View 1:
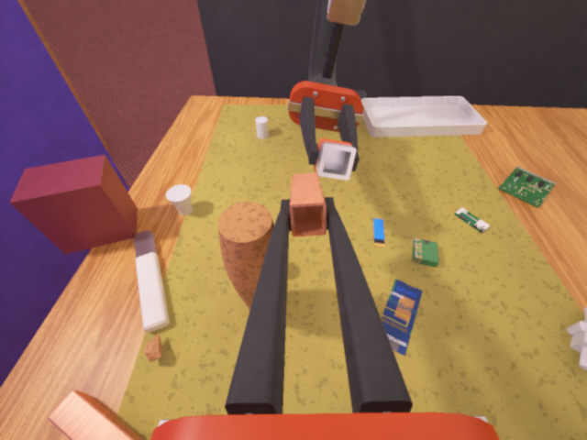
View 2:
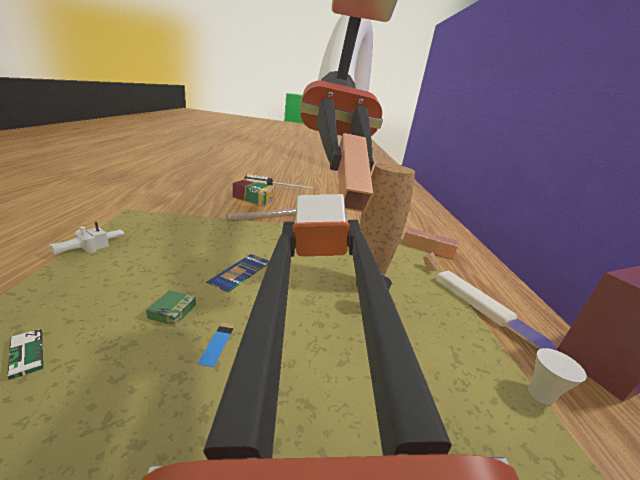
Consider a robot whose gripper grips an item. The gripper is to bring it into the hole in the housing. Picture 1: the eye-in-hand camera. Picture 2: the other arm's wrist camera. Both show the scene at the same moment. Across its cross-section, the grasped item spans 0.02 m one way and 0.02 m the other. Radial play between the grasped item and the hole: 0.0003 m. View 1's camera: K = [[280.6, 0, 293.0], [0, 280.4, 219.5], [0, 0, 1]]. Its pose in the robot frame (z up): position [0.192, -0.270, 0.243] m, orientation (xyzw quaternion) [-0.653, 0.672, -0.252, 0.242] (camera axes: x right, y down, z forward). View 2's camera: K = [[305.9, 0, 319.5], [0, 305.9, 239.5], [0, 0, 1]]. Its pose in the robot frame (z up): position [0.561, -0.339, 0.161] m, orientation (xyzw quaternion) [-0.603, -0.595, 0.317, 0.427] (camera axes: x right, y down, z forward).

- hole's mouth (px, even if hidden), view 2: (320, 210)

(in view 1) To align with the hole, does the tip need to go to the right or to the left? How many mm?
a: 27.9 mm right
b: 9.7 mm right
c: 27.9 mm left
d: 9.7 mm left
a

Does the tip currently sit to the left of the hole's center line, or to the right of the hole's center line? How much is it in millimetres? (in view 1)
left, 27.9 mm
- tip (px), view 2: (355, 201)
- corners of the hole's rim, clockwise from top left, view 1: (327, 148), (351, 152), (345, 175), (322, 172)
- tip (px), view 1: (305, 185)
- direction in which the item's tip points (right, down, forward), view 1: [0.02, -0.40, 0.92]

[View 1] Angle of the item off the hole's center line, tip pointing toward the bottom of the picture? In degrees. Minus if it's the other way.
-1
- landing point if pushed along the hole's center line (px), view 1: (303, 178)
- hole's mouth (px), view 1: (336, 162)
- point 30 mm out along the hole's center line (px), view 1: (343, 169)
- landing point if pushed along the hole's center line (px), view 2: (359, 228)

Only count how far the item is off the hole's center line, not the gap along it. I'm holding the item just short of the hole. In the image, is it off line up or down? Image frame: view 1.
down

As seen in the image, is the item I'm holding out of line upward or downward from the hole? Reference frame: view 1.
downward

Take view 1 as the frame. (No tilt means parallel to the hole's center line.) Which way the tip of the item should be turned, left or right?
It should be turned to the left.
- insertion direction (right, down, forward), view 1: [-0.02, -0.38, 0.93]
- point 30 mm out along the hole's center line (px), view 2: (319, 177)

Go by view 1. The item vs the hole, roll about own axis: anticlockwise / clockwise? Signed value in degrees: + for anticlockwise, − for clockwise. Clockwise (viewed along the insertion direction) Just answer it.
13
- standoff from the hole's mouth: 24.8 mm
